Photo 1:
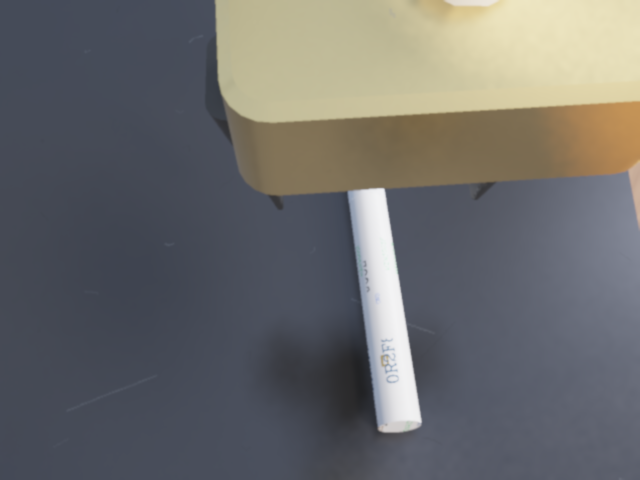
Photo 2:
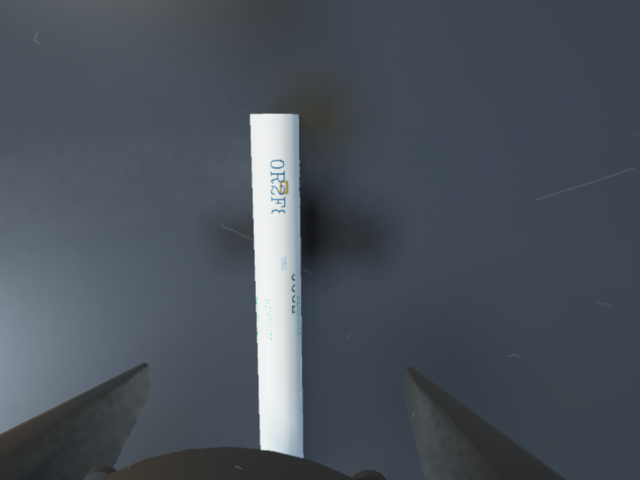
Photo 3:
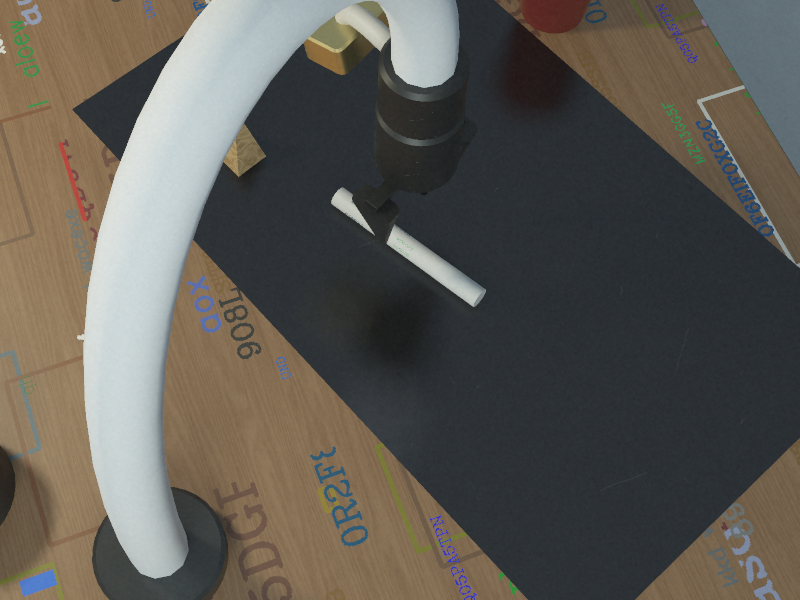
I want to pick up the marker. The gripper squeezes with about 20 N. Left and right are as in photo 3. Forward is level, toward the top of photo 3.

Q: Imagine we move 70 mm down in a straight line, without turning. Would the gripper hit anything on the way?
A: Yes
